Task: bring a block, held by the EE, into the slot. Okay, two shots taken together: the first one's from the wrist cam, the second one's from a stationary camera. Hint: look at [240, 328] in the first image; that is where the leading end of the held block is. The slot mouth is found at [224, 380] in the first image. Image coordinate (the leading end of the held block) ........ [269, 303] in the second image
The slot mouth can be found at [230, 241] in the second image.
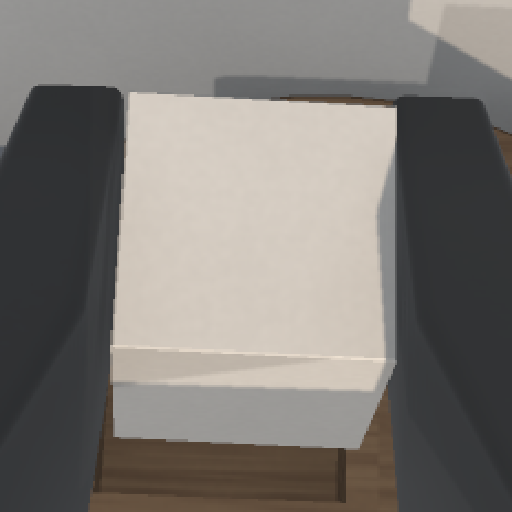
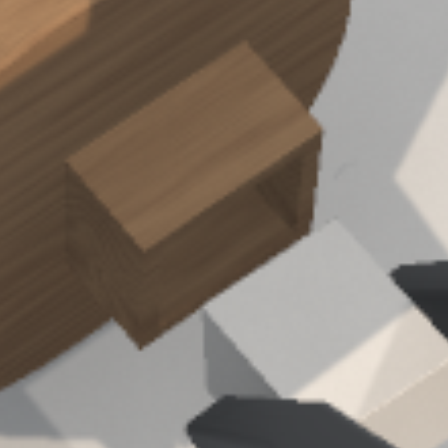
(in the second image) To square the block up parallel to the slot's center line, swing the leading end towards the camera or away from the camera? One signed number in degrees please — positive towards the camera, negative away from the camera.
6
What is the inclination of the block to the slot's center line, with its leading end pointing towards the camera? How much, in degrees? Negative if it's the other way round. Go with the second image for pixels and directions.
-6
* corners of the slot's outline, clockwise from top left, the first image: [110, 266], [346, 276], [346, 502], [92, 492]
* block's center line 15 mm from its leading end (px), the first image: [253, 257]
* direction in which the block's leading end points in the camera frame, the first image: [-0.07, 0.41, 0.91]
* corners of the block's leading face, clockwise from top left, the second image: [200, 305], [335, 217], [335, 302], [205, 388]
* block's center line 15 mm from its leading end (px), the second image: [353, 398]
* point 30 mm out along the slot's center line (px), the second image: [402, 438]
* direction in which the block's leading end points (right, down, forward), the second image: [-0.61, -0.66, 0.43]
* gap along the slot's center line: 8.3 mm
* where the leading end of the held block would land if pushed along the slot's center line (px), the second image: [222, 250]
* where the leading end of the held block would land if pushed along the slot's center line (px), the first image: [237, 371]
